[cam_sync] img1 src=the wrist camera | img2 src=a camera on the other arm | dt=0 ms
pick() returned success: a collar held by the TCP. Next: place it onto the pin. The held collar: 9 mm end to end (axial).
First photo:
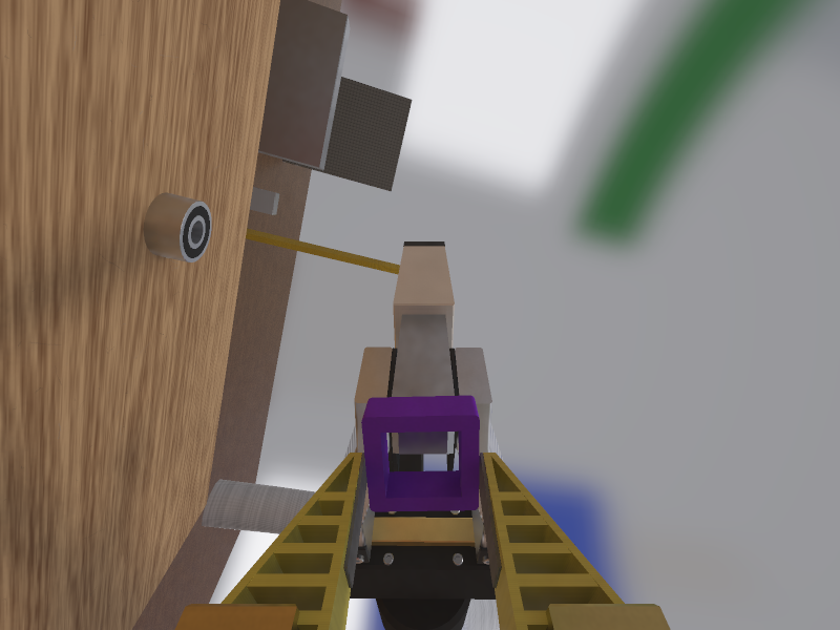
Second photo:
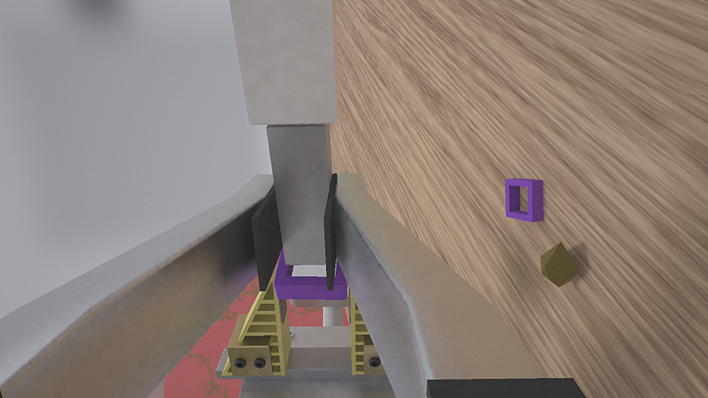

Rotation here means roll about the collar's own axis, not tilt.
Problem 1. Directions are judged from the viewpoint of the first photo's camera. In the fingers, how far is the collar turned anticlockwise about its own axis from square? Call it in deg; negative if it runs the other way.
2
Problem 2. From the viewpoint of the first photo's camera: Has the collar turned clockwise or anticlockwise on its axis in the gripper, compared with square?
anticlockwise
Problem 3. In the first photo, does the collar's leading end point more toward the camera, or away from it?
away
